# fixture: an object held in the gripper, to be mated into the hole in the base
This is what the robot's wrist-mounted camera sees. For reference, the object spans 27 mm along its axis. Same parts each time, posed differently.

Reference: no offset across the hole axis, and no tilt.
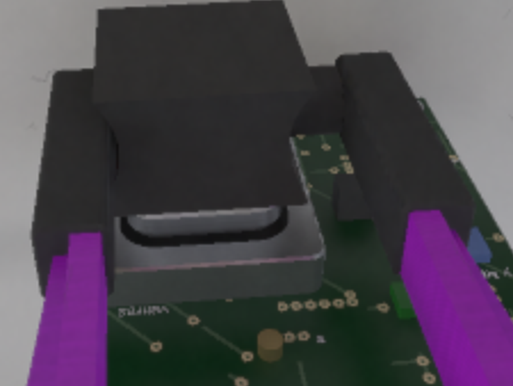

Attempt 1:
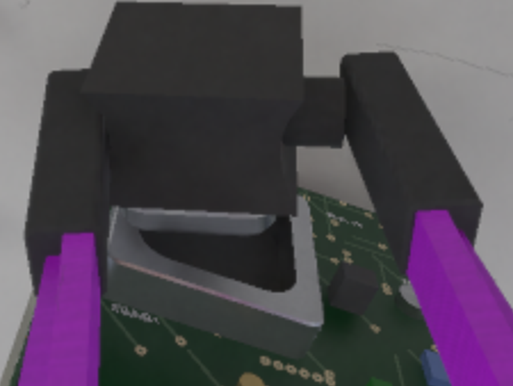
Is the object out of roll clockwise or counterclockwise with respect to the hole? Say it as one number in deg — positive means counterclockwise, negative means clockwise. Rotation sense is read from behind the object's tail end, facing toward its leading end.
-1
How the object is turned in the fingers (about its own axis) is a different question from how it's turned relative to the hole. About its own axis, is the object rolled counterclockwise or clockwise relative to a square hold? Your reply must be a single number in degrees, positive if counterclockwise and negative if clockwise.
-10
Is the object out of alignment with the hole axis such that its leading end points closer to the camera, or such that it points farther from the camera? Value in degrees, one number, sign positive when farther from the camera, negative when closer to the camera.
11
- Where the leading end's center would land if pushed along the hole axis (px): [191, 212]
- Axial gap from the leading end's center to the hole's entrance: 6 mm

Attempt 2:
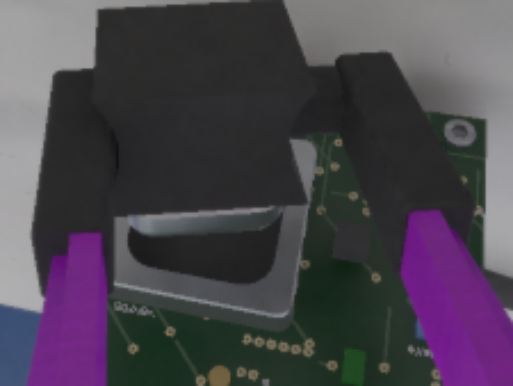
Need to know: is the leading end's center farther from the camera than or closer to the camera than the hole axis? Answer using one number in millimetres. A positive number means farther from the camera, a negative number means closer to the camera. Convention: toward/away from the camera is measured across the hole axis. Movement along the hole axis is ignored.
-4
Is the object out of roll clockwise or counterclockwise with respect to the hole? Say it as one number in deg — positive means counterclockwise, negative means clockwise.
18
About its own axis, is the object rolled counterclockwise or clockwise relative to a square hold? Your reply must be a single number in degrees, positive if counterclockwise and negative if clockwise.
0
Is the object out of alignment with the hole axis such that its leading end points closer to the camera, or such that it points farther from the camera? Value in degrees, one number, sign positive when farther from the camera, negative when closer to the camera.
-21
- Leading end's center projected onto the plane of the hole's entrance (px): [206, 226]
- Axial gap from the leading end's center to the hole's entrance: 15 mm

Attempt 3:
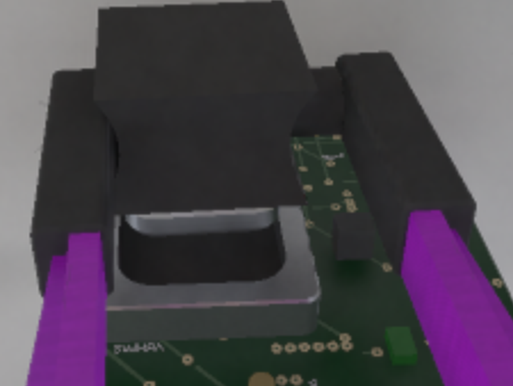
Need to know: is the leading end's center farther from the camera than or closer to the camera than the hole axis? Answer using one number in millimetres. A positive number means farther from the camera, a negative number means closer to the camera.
2
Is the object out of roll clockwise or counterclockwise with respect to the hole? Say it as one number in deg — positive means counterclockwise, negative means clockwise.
2
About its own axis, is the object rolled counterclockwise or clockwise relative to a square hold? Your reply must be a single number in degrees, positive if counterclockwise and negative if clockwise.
0
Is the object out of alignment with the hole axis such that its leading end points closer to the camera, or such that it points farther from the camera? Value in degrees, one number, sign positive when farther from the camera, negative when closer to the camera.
0
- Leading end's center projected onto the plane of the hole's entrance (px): [199, 213]
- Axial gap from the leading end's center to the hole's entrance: 6 mm

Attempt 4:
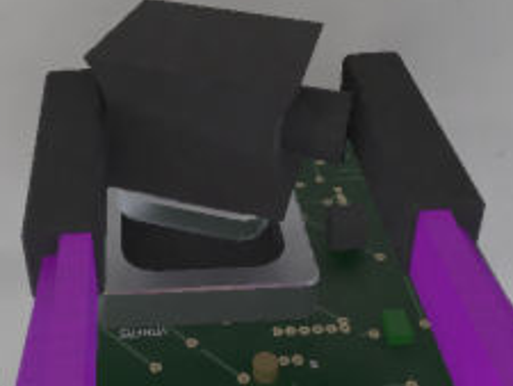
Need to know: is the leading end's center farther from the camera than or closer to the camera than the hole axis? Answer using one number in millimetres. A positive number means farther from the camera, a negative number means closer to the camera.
-4
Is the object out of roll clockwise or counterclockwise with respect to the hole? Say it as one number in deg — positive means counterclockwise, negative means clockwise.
-20
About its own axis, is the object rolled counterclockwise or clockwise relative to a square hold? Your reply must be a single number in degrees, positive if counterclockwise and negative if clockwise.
-20
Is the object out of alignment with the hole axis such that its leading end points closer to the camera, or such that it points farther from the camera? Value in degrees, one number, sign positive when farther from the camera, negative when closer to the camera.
-5
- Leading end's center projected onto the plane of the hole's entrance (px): [201, 229]
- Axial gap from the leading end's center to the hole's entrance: 8 mm
